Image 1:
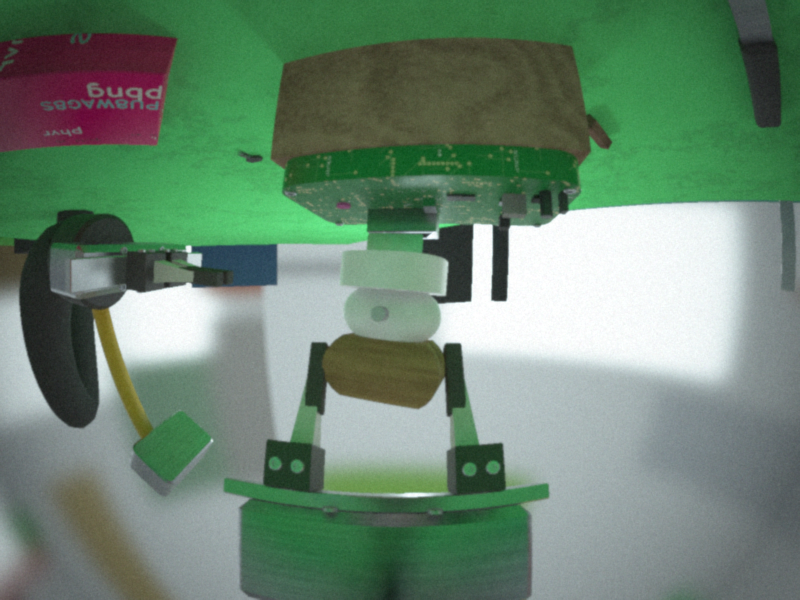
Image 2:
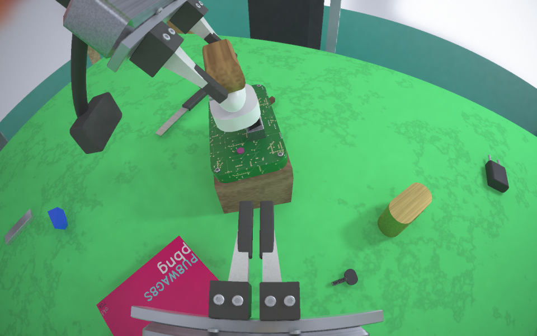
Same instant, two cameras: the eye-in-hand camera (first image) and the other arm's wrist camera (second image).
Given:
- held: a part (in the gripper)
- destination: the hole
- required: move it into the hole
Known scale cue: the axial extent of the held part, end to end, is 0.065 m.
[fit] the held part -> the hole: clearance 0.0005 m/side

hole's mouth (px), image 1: (403, 235)
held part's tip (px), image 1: (397, 235)
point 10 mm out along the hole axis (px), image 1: (402, 258)
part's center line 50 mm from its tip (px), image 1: (386, 361)
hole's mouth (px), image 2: (252, 119)
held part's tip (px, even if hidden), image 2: (239, 120)
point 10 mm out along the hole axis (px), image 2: (250, 109)
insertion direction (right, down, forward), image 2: [0.15, 0.59, 0.79]
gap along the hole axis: 2.4 mm
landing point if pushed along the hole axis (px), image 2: (239, 122)
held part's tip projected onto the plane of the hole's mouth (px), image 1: (398, 229)

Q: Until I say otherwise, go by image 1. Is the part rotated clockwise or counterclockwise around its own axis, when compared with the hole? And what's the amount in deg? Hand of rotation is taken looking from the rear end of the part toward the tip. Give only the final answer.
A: counterclockwise, 4.2°

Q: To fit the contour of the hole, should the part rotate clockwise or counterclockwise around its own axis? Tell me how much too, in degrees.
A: clockwise, 4.2°

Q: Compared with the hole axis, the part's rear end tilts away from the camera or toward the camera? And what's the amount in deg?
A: away, 0.3°

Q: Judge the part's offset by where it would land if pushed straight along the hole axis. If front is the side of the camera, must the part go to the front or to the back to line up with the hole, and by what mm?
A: To the back, 10.6 mm.

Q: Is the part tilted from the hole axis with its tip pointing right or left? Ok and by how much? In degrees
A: right, 2.7°

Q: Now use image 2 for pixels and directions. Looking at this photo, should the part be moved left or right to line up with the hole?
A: It should be moved right.

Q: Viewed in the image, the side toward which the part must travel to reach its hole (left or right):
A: Right
